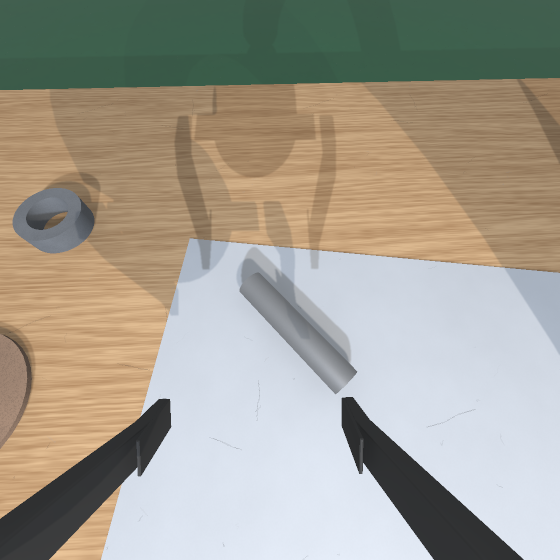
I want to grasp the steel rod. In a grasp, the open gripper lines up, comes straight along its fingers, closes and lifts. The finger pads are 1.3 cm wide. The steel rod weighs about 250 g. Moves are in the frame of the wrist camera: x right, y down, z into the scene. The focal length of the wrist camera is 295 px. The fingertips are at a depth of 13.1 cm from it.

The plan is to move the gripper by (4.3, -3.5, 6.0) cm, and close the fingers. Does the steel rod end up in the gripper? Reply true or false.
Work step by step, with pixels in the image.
Open fingertips: (271, 316) and (388, 316)
Their height above the table: 2.8 cm
Way in: clear.
Between the pads: nothing. They close 0.4 cm short of it.
Answer: false

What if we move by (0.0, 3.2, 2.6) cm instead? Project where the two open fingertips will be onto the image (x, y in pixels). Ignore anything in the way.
(189, 451) and (331, 449)

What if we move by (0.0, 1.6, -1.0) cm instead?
(161, 462) and (346, 460)

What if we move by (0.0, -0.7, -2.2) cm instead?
(148, 421) and (354, 419)

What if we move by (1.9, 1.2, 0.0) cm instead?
(213, 439) and (384, 437)

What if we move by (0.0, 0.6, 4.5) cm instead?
(198, 388) and (325, 387)

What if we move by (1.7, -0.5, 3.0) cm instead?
(222, 379) and (360, 378)

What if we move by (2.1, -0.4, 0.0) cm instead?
(218, 403) and (388, 402)

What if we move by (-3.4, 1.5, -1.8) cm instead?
(65, 474) and (263, 472)
